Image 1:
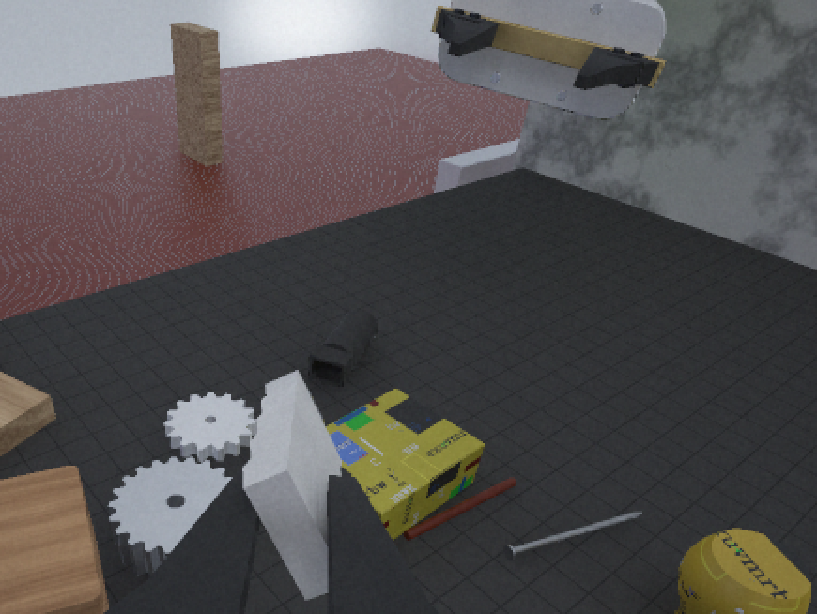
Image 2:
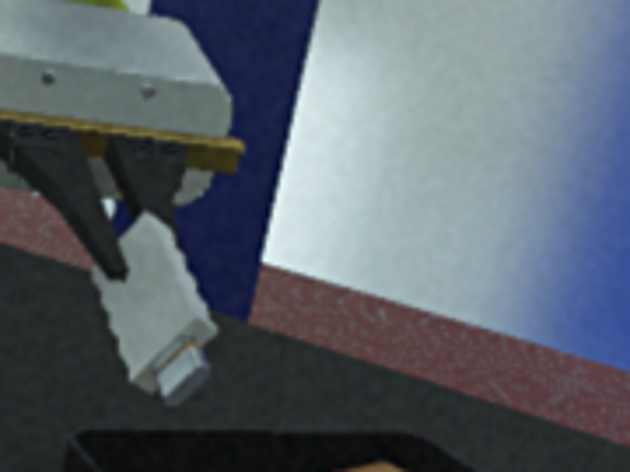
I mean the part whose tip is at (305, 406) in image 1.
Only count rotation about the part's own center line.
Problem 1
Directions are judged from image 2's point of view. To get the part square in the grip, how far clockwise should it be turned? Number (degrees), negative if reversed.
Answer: -29
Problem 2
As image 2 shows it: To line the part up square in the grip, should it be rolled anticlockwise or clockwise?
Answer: anticlockwise
